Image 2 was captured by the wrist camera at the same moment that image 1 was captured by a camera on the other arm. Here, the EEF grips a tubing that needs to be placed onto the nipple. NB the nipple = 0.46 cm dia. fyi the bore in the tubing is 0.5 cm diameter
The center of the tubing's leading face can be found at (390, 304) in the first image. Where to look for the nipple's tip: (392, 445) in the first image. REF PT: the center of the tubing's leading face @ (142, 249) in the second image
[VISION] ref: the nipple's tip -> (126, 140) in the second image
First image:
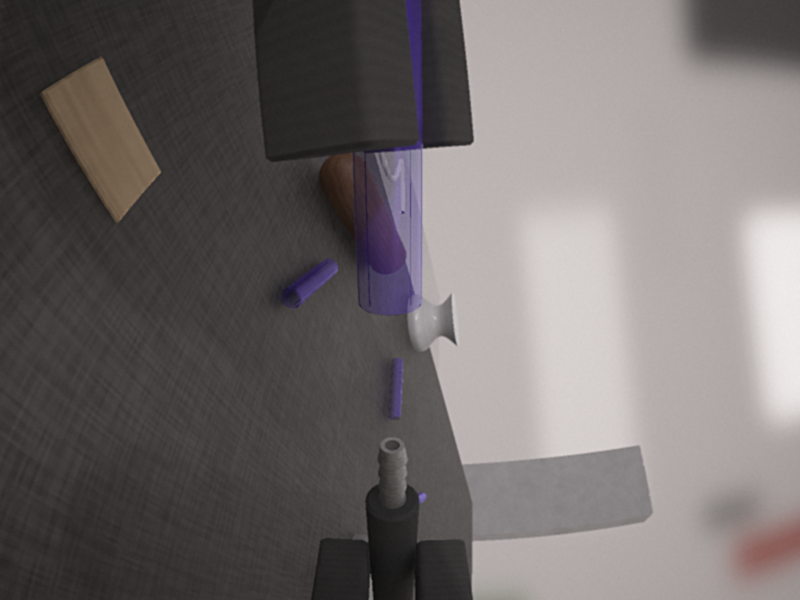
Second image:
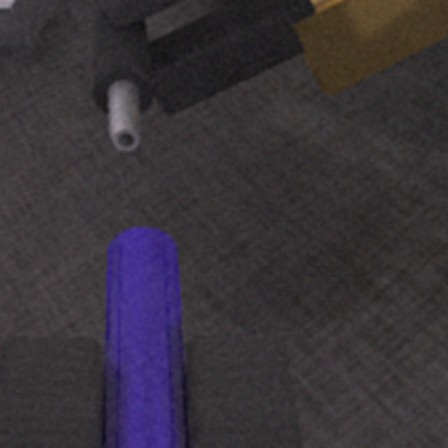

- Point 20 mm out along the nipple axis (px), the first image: (392, 327)
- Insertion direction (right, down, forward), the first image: [-0.01, 0.91, 0.41]
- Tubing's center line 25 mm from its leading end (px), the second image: (145, 428)
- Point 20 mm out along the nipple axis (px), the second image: (131, 232)
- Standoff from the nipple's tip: 23.6 mm
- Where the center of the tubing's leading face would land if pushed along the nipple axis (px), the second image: (133, 138)
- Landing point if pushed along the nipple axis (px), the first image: (390, 449)

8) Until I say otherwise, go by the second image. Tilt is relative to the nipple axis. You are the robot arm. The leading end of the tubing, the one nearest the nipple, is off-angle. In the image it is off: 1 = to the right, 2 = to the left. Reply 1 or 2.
1

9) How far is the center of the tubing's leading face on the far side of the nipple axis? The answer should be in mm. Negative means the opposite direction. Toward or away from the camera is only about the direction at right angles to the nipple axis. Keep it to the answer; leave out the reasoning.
-0.2

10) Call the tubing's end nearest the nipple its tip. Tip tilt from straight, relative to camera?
2° toward the camera.
